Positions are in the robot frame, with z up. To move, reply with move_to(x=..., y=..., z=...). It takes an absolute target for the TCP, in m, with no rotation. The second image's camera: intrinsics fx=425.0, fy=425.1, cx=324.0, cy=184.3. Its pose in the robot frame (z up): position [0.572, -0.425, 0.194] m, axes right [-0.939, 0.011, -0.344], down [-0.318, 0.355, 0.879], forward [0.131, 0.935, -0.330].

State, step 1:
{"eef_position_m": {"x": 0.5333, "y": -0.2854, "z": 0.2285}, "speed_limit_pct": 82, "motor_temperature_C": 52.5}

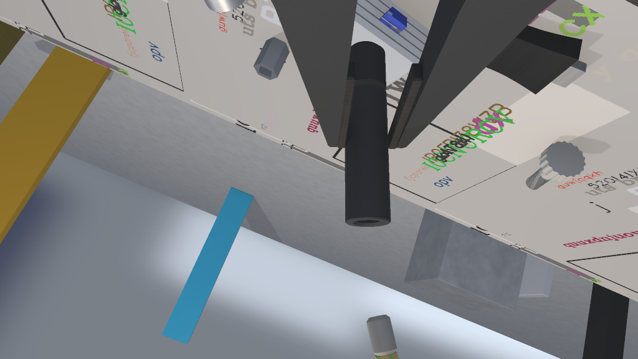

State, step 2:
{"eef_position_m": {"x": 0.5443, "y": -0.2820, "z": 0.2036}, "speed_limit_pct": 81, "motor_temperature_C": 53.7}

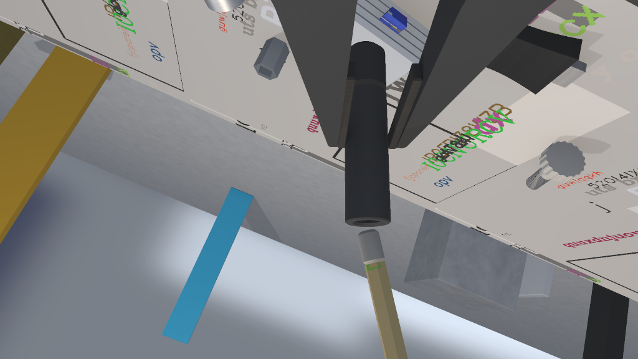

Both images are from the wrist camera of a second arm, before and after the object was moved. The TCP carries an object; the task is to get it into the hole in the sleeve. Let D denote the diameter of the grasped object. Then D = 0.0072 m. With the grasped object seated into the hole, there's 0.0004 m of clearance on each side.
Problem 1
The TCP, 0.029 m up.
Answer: move_to(x=0.5443, y=-0.2820, z=0.2326)

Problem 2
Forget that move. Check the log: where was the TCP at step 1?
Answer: {"x": 0.5333, "y": -0.2854, "z": 0.2285}
